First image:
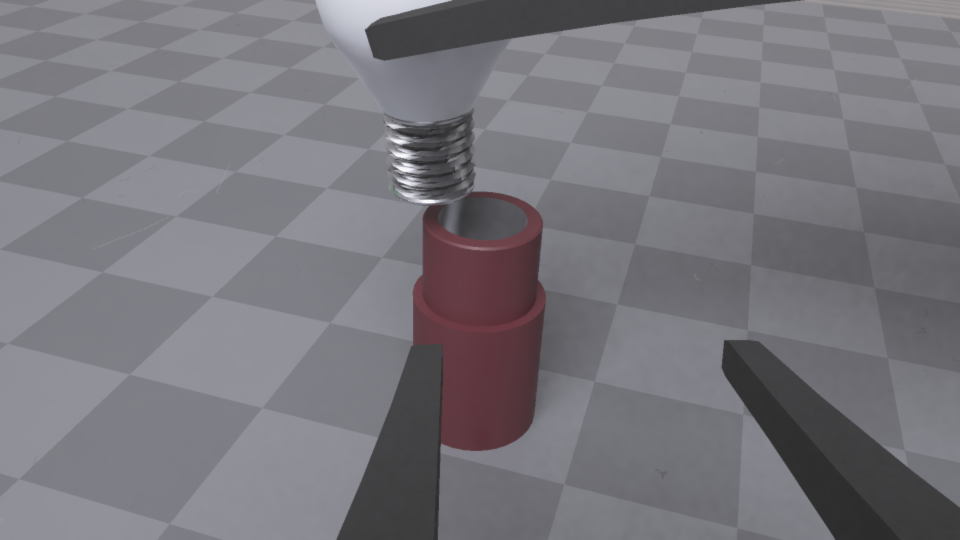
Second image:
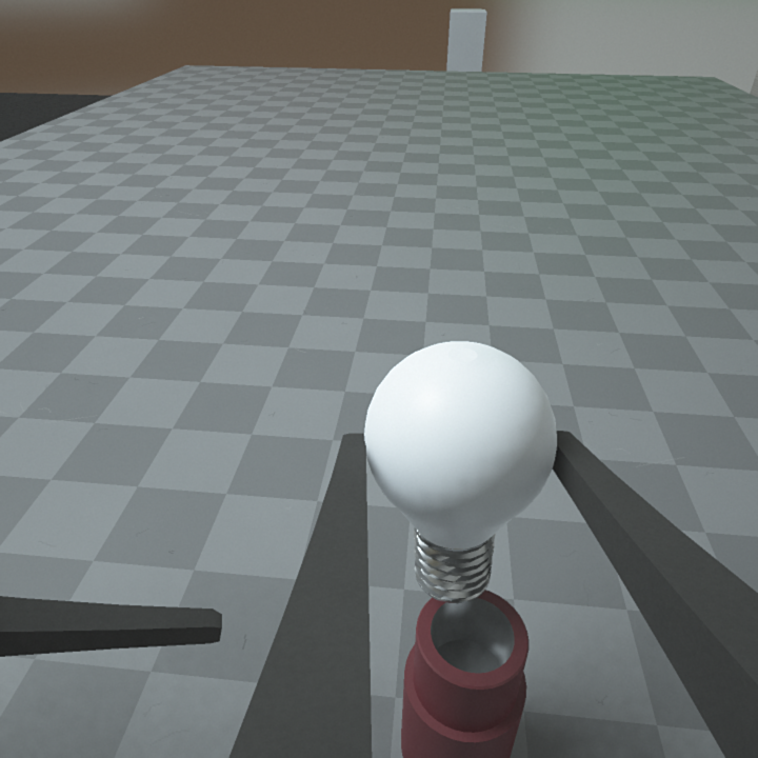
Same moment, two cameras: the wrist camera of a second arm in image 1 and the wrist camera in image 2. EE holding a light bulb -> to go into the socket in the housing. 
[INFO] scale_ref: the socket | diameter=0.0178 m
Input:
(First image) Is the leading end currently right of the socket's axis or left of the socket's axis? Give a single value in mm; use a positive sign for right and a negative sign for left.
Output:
-10
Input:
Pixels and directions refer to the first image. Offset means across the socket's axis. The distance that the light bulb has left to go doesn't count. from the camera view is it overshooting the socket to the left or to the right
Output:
to the left
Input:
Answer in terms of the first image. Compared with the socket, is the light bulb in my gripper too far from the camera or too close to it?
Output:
It's too close to the camera.
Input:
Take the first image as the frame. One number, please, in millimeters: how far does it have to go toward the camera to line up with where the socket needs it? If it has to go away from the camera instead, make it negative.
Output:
-2 mm
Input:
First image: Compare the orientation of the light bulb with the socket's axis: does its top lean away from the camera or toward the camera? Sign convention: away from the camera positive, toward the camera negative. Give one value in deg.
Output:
-1
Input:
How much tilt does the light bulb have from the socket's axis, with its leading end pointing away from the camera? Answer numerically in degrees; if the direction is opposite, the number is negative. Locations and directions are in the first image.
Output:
+1
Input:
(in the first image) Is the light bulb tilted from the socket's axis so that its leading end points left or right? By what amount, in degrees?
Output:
3 degrees right
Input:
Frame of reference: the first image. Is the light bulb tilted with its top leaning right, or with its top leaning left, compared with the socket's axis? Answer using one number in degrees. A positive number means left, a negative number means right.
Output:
+3
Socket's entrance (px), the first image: [482, 217]
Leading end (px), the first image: [432, 186]
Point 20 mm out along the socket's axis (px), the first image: [487, 123]
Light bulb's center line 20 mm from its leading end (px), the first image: [426, 87]
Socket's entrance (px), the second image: [472, 632]
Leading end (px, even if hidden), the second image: [452, 573]
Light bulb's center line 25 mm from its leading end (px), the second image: [456, 488]
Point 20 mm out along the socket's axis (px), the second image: [481, 573]
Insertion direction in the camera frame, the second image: [0.00, 0.82, 0.57]
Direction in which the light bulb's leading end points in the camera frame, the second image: [0.03, 0.85, 0.53]
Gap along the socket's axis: 8 mm
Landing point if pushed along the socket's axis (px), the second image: [449, 594]
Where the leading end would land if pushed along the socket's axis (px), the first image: [432, 220]
